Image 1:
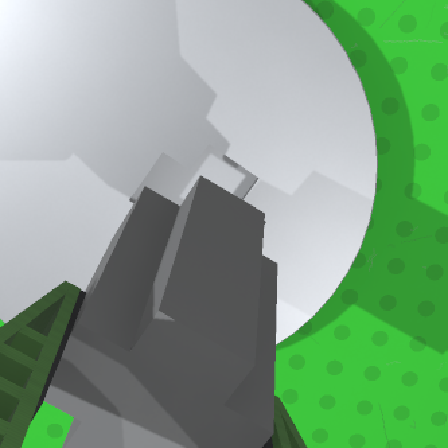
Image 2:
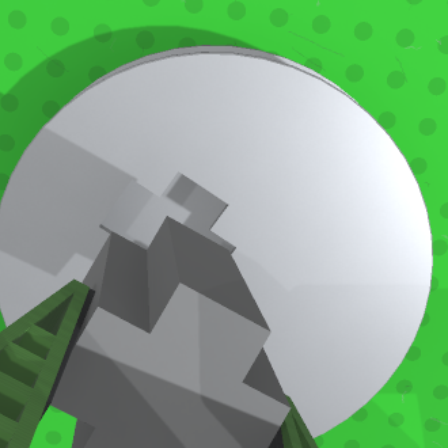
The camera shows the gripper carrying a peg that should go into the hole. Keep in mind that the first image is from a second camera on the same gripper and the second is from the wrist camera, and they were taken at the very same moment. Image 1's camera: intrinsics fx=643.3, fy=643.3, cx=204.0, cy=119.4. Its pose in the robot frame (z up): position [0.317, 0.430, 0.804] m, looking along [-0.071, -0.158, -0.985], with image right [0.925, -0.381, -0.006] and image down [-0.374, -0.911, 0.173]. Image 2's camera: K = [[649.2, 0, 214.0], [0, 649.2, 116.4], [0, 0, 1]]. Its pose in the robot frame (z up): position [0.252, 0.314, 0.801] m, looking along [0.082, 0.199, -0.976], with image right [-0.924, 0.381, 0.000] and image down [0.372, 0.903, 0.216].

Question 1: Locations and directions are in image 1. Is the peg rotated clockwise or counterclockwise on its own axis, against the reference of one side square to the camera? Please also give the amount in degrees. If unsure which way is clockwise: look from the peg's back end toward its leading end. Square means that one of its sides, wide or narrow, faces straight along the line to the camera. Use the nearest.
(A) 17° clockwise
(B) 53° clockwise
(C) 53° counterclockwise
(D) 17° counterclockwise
A
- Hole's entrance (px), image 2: (168, 237)

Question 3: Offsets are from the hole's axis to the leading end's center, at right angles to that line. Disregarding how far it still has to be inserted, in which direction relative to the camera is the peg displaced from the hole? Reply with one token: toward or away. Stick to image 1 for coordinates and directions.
toward
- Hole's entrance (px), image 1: (197, 211)
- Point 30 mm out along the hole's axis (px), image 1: (195, 250)
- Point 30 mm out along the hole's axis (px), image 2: (159, 286)
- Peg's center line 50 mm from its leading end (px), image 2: (169, 402)
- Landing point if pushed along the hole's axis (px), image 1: (196, 207)

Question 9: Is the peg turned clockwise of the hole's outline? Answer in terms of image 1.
No.

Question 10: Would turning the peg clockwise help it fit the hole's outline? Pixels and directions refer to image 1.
Yes.
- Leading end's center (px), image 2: (160, 298)
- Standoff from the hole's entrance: 34 mm

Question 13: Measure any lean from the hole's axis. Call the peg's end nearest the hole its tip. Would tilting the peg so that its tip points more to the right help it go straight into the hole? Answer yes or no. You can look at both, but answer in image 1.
no

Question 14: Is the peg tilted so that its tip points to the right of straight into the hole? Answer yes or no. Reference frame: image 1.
yes
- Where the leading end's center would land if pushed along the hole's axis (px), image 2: (169, 240)
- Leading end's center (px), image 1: (193, 251)
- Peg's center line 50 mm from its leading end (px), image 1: (151, 410)

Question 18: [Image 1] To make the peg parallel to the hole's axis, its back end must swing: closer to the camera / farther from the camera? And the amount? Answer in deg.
Closer, 9°
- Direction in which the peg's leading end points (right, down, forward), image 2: [-0.11, -0.06, 0.99]

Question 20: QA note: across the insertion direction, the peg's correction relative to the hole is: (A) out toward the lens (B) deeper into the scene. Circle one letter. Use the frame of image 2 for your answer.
A

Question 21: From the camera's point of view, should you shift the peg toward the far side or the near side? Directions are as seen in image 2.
The near side
